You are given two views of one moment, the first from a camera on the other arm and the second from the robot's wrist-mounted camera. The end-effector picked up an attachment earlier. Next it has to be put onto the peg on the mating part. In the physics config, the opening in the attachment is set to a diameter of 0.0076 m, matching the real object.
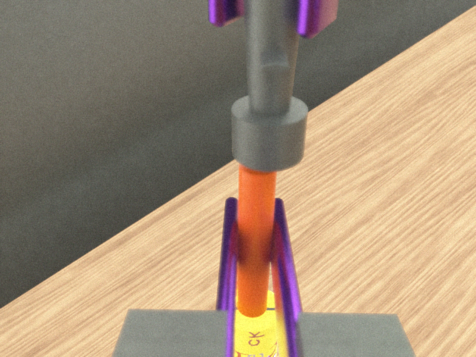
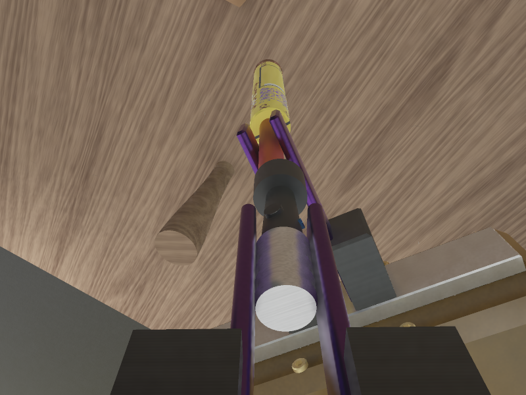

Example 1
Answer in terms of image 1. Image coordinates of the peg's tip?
(258, 165)
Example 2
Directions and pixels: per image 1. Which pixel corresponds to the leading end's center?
(268, 153)
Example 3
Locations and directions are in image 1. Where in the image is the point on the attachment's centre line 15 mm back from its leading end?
(270, 74)
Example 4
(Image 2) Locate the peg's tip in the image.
(272, 176)
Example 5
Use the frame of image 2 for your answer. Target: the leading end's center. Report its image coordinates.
(279, 181)
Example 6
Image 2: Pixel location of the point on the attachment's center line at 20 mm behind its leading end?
(281, 222)
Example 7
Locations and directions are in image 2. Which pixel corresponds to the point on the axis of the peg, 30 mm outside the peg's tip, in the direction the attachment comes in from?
(274, 236)
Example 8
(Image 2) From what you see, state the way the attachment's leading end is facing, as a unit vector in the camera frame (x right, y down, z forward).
[0.00, -0.49, 0.87]
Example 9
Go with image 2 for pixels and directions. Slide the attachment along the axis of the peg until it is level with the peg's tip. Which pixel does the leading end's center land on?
(279, 176)
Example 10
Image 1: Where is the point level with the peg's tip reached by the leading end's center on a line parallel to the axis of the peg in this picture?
(267, 167)
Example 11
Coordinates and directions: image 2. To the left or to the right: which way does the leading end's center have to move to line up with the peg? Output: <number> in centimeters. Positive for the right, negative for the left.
-0.19
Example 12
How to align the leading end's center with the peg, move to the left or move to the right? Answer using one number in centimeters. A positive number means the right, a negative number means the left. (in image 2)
-0.19
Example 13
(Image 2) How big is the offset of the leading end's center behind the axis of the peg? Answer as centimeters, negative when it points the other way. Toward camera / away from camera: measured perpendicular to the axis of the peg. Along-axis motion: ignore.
0.01
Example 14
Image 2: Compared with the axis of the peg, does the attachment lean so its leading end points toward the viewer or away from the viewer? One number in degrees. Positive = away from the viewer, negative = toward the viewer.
-2
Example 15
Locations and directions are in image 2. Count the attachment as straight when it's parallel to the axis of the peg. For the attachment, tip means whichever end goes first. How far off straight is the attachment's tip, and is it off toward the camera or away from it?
2°, toward the camera
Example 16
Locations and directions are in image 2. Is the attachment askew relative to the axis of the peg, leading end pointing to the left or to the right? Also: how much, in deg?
0°
